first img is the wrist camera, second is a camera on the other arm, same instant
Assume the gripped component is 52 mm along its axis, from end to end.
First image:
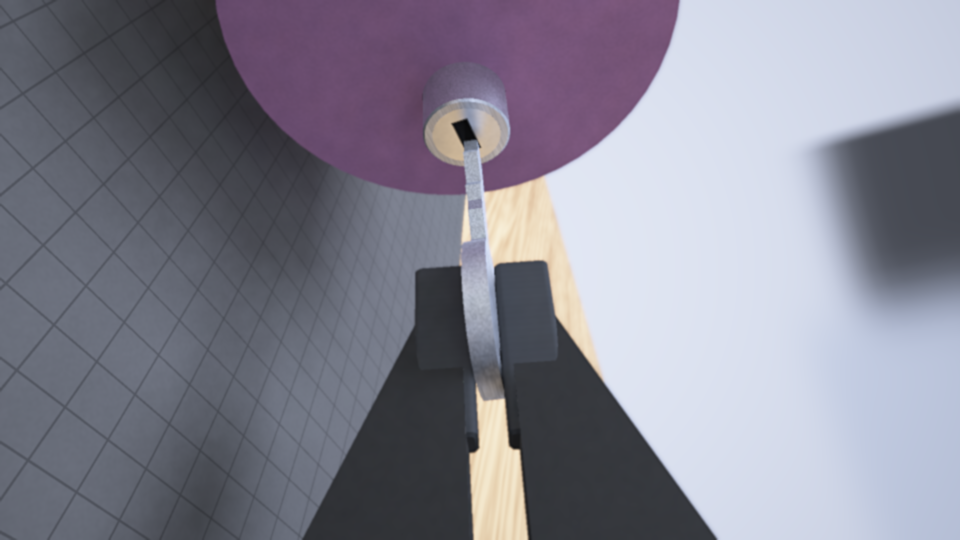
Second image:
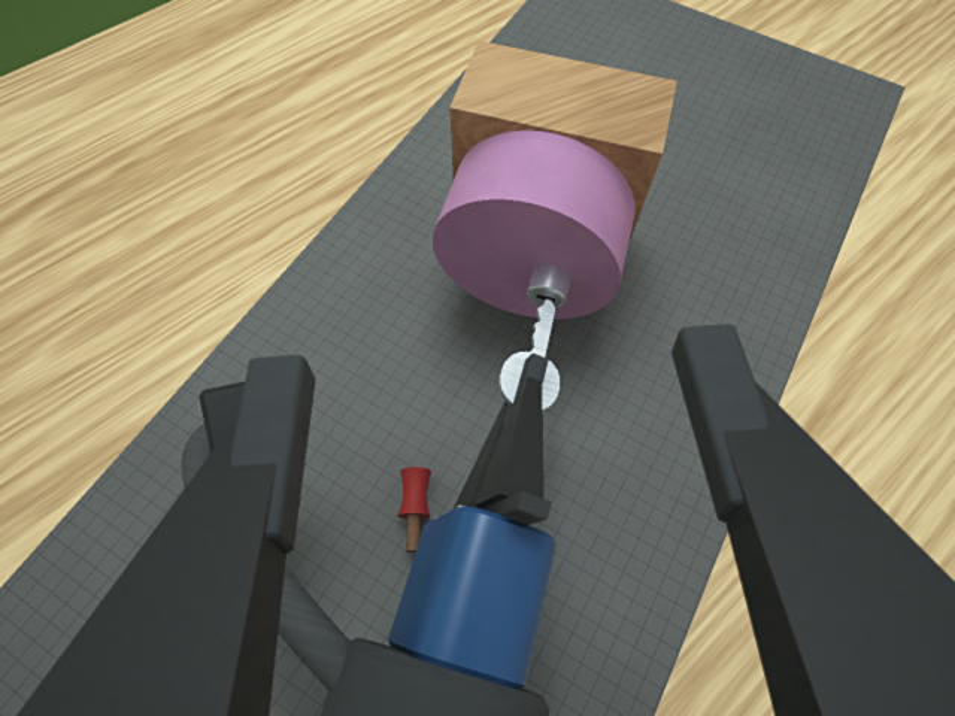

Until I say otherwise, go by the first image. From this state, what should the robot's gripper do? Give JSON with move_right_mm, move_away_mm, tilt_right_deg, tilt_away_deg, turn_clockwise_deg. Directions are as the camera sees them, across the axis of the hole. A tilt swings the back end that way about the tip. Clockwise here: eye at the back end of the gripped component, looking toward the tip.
{"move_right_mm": -0.8, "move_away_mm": -1.0, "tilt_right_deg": -1, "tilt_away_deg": -2, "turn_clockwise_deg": -12}
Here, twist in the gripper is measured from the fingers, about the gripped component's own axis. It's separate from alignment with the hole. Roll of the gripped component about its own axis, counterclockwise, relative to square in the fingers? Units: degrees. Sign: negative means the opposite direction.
+5
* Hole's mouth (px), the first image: [466, 135]
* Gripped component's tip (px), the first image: [471, 144]
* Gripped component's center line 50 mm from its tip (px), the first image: [490, 379]
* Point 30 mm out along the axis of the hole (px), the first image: [474, 255]
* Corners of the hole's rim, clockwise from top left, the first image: [450, 123], [467, 117], [481, 147], [466, 152]
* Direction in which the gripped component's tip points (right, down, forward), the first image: [-0.07, -0.83, 0.55]
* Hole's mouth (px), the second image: [545, 298]
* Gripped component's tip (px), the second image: [547, 301]
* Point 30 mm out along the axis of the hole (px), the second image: [529, 356]
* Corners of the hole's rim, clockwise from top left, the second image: [536, 293], [555, 298], [554, 302], [536, 297]
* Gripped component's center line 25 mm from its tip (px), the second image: [536, 350]
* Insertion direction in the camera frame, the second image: [0.27, -0.86, 0.44]
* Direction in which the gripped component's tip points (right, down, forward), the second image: [0.23, -0.87, 0.44]
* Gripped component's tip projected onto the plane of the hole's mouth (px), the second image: [548, 298]
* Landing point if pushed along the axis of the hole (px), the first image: [470, 139]
